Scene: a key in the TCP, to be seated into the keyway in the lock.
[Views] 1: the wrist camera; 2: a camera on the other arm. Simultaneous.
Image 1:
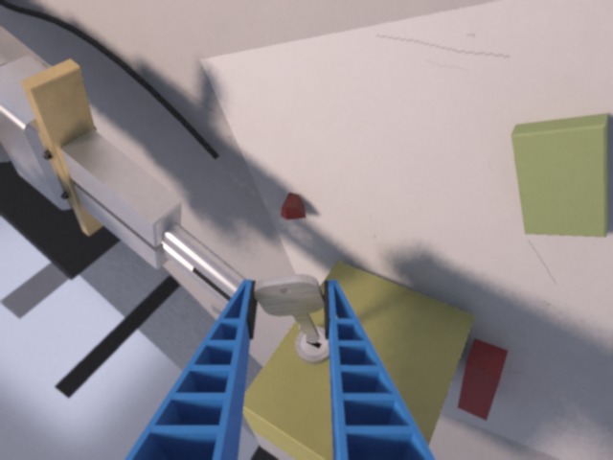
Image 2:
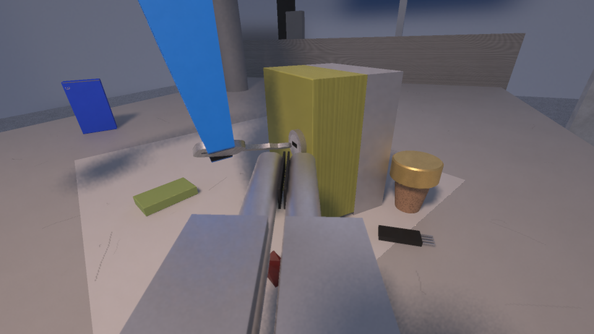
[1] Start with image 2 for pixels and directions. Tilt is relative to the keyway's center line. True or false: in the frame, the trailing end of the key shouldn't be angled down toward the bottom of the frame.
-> False
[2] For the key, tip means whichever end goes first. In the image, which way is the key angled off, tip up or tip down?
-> Tip down
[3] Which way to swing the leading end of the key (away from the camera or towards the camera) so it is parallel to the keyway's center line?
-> Towards
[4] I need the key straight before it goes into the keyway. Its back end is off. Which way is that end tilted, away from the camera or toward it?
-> Toward the camera.
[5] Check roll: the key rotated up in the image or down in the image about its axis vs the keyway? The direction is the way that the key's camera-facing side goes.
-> Up
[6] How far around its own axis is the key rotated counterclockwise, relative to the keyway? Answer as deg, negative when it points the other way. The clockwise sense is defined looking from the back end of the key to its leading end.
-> +31
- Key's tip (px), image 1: (313, 340)
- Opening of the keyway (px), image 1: (314, 343)
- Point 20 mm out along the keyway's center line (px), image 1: (310, 321)
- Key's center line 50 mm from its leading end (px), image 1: (286, 289)
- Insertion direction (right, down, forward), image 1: [0.08, 0.70, 0.70]
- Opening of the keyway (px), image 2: (294, 144)
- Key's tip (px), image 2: (290, 145)
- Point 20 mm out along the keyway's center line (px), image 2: (264, 150)
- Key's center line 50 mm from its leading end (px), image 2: (208, 149)
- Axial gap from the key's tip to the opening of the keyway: 2.7 mm
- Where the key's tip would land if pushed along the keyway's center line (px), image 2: (294, 144)
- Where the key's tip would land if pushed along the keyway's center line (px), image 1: (313, 343)
